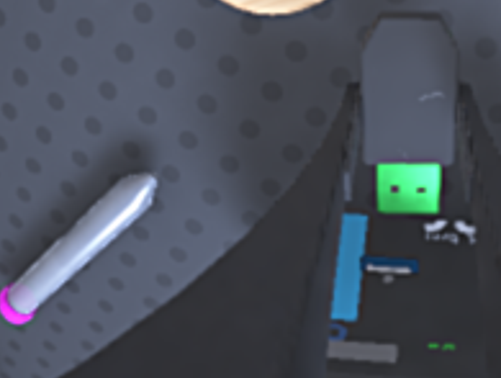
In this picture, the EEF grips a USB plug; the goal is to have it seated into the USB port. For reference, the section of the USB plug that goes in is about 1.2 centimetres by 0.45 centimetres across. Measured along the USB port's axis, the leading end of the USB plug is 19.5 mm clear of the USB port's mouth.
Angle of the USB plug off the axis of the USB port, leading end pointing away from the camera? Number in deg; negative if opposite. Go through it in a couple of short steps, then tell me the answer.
Leading end at (408, 206)
30 mm back along its center line: (409, 71)
If it were straight, that would be at (420, 70)
The difference has a component of 1.7 px closer to the camera
At about 2.04 px/mm, that's 1.7 / 2.04 = 0.8 mm
Its back end leans asin(0.8 / 30) = 2° that way, so its leading end points farther from the camera
Answer: 2
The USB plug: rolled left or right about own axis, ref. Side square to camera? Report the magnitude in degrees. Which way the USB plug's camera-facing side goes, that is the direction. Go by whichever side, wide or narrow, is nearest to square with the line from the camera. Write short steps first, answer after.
Across its leading end, its midline runs from (378, 206) to (437, 206)
Square to the camera, that would run from (378, 206) to (437, 206)
So it's rolled about 0°
Answer: 0°
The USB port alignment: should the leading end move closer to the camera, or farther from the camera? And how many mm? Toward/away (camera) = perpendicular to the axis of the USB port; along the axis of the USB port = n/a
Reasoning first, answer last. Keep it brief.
Leading end at (408, 206), USB port at (389, 264)
Gap along the axis ≈ 19.5 mm
Pushed straight in, it lands at (401, 278)
Its miss has a component of 13.0 px closer to the camera
Scale that way ≈ 2.81 px/mm
Offset = 13.0 / 2.81 = 4.6 mm
Answer: 4.6 mm farther
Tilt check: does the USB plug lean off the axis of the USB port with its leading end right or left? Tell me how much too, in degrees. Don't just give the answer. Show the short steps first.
Leading end at (408, 206)
30 mm back along its center line: (409, 71)
If it were straight, that would be at (420, 70)
The difference has a component of 11.4 px left
At about 5.44 px/mm, that's 11.4 / 5.44 = 2.1 mm
Its back end leans asin(2.1 / 30) = 4° that way, so its leading end points right
Answer: 4° right
